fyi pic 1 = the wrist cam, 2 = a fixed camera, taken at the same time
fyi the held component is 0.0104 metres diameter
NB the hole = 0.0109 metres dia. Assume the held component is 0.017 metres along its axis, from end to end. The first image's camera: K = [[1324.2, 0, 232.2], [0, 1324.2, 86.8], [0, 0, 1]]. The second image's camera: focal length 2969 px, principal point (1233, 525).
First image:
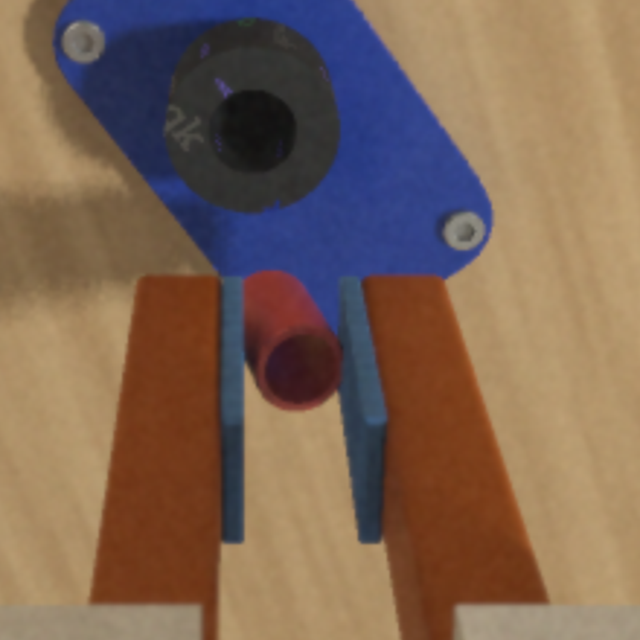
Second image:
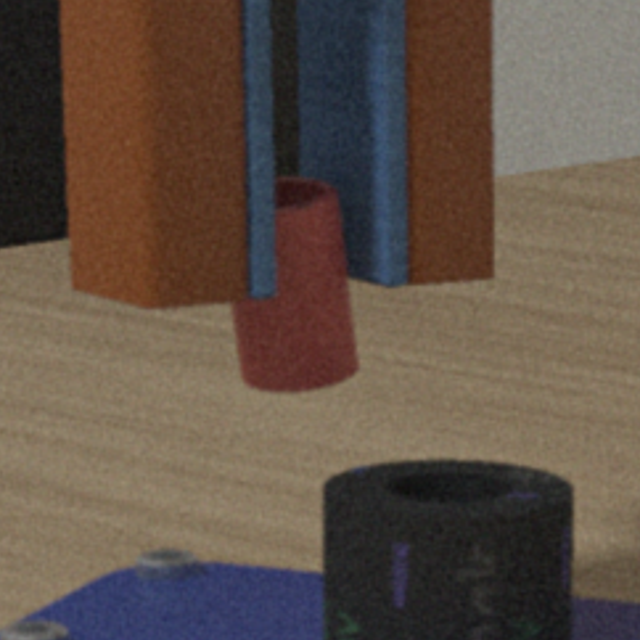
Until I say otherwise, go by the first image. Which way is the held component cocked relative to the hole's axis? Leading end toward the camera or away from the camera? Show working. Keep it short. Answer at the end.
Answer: Leading end at (268, 310)
10 mm back along its center line: (287, 343)
If it were straight, that would be at (270, 350)
The difference has a component of 5.1 px toward the camera
At about 7.83 px/mm, that's 5.1 / 7.83 = 0.7 mm
Its back end leans asin(0.7 / 10) = 4° that way, so its leading end points away from the camera
Final answer: Away

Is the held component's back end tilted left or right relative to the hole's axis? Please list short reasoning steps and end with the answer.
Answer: Leading end at (268, 310)
10 mm back along its center line: (287, 343)
If it were straight, that would be at (270, 350)
The difference has a component of 16.6 px right
At about 8.73 px/mm, that's 16.6 / 8.73 = 1.9 mm
Its back end leans asin(1.9 / 10) = 11° that way, so its leading end points left
Final answer: Right

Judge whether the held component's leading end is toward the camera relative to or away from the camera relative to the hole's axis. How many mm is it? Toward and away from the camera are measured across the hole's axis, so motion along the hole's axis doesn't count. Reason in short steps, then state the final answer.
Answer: The first image: leading end at (268, 310), hole at (252, 132)
The second image: leading end at (300, 371), hole at (449, 487)
Let g be the gap along the axis, d the offset away from the first image's camera, and s the offset to the right in the first image
s ≈ 0.9 mm
In the first image it looks 21.8 mm out along the axis: 0.33 g + 0.94 d - 0.01 s = 21.8
In the second image it looks 10.5 mm out along the axis: 0.97 g + 0.19 d - 0.15 s = 10.5
Solving: g = 6.9 mm, d = 20.8 mm
Final answer: Away, 20.8 mm
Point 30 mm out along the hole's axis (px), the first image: (256, 230)
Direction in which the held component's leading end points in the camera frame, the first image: [-0.19, -0.22, 0.96]
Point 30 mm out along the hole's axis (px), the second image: (452, 147)
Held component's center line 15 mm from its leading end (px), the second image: (279, 215)
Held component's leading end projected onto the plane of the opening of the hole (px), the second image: (301, 444)
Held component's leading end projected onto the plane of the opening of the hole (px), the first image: (267, 285)

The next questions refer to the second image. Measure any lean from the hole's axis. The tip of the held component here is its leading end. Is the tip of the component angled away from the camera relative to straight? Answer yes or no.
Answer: yes

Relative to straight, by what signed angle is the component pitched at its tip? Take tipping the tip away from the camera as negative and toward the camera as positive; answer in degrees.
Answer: -10°
